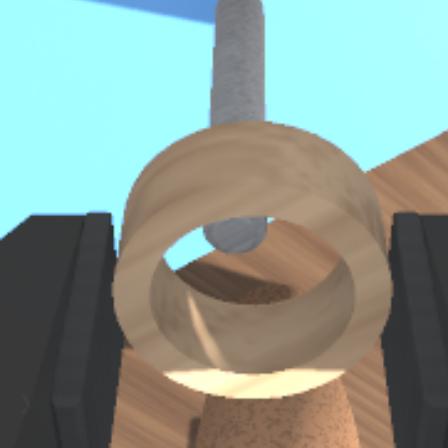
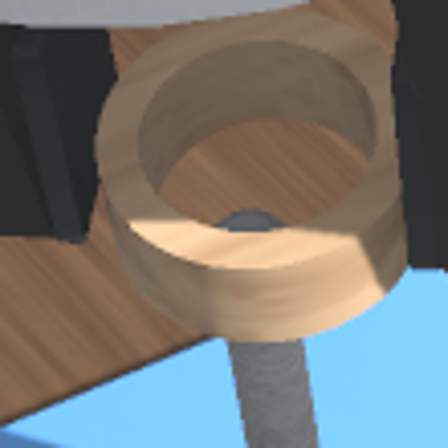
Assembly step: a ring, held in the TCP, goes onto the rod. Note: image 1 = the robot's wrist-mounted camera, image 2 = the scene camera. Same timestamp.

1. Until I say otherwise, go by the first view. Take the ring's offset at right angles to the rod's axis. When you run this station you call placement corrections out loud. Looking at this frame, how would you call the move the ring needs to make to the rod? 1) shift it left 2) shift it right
1
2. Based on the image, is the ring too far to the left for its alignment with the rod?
No
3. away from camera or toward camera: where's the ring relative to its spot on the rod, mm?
toward camera, 1.4 mm
